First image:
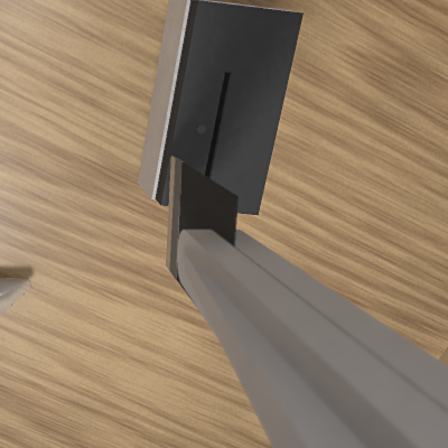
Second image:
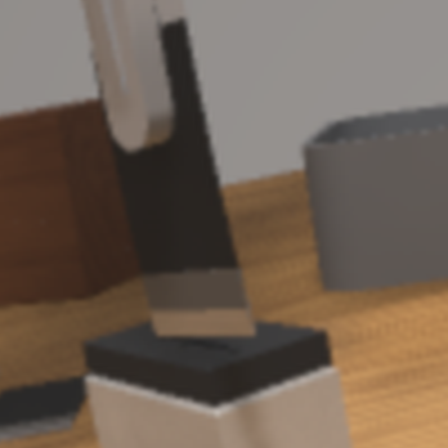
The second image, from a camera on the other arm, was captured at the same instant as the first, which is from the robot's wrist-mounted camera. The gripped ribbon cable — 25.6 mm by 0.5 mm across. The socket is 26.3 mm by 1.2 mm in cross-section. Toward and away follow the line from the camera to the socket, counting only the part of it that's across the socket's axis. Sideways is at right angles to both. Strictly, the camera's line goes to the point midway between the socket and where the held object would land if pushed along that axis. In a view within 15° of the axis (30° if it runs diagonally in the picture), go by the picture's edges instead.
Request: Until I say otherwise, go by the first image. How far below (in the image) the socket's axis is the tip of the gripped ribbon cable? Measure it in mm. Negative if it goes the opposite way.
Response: 17.5
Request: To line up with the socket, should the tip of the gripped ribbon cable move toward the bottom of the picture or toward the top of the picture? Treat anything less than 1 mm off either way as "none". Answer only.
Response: Up
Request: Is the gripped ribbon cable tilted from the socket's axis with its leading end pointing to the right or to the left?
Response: Right
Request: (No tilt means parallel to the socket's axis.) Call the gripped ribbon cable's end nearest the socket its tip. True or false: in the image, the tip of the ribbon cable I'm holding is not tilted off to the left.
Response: True
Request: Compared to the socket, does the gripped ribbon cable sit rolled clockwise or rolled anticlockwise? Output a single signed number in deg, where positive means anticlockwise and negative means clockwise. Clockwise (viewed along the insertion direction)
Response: 7
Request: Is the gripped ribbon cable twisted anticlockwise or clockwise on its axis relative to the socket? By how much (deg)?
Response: 7 deg anticlockwise
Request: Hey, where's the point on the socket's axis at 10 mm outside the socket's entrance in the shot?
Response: (231, 138)
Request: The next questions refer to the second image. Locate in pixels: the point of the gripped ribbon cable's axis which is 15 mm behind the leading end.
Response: (180, 239)
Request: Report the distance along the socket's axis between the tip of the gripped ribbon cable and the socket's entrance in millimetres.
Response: 5.5 mm
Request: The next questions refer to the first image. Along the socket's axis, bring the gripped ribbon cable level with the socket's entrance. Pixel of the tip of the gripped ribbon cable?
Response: (163, 205)
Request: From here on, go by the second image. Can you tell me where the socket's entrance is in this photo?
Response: (198, 342)
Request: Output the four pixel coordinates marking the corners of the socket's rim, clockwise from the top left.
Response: (159, 336), (164, 334), (242, 349), (236, 351)
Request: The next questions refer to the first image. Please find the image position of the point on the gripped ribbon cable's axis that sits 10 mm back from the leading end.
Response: (179, 221)
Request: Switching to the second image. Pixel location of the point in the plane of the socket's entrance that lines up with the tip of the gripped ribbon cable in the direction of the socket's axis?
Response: (210, 369)
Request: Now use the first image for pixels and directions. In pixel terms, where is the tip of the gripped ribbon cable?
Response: (169, 211)
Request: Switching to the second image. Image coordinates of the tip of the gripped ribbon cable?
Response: (204, 335)
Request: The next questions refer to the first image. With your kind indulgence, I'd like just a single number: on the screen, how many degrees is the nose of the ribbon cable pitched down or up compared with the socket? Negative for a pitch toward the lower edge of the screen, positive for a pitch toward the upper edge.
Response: -4°
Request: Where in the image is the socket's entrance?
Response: (216, 130)
